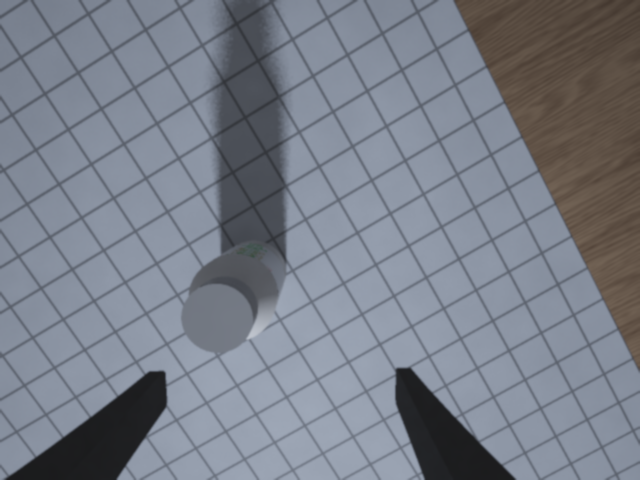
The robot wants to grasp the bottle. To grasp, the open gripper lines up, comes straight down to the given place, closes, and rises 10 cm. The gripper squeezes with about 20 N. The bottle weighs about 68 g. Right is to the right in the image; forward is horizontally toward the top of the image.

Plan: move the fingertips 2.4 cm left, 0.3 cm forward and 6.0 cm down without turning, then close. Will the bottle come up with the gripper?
Yes.

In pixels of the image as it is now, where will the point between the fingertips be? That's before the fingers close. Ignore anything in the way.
(239, 311)

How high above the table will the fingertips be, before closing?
6.4 cm

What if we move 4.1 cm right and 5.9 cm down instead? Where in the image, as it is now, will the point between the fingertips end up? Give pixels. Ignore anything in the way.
(383, 316)

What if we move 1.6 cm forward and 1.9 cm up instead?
(272, 364)
